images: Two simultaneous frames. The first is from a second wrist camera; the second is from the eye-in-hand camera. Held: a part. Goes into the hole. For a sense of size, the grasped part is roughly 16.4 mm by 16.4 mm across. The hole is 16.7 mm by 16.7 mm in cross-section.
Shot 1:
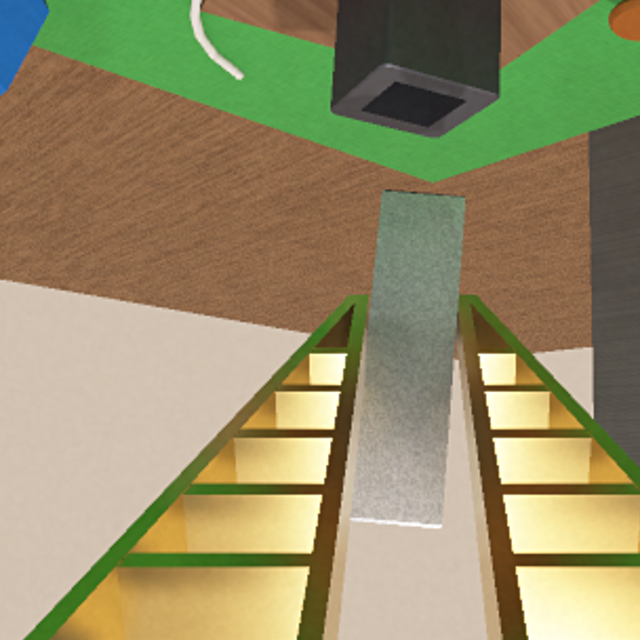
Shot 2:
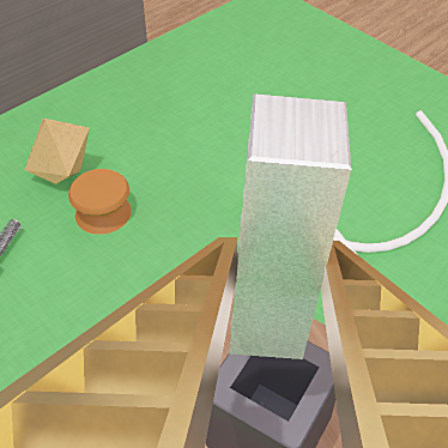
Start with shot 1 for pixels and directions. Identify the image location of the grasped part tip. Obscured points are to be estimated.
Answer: (423, 205)
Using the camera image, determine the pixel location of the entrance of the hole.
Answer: (412, 105)
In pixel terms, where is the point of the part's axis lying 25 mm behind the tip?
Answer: (413, 325)
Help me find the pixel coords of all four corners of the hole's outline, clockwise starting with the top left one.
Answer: (360, 110), (395, 81), (467, 100), (428, 127)
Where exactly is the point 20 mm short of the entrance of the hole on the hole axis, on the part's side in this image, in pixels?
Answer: (408, 196)
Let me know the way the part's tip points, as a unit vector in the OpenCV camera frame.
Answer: [0.09, -0.95, 0.29]
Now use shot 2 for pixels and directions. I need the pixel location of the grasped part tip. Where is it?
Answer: (267, 325)
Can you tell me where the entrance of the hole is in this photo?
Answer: (275, 377)
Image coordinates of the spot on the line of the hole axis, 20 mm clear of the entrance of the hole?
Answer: (279, 335)
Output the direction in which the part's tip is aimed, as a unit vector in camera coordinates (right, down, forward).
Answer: [-0.09, 0.70, 0.70]
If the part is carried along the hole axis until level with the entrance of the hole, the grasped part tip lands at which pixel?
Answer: (263, 370)
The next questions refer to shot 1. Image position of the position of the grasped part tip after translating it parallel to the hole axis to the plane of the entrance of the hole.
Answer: (427, 109)
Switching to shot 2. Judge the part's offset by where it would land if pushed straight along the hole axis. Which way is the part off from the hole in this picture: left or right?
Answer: left
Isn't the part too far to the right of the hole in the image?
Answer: No
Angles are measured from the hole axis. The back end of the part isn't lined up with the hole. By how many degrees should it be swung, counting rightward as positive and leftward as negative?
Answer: -3°
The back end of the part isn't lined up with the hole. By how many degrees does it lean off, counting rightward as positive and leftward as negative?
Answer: +3°
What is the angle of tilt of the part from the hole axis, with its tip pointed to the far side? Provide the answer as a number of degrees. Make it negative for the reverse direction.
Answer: 0
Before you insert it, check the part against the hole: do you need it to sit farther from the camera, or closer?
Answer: Closer
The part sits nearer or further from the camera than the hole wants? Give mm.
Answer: Further, 1.5 mm.
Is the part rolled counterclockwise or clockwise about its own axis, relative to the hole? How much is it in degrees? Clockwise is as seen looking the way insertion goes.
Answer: Counterclockwise, 28 degrees
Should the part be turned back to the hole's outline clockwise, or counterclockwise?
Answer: clockwise
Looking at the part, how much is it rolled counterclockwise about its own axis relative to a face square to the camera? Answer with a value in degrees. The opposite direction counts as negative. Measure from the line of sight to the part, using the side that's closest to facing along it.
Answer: 7
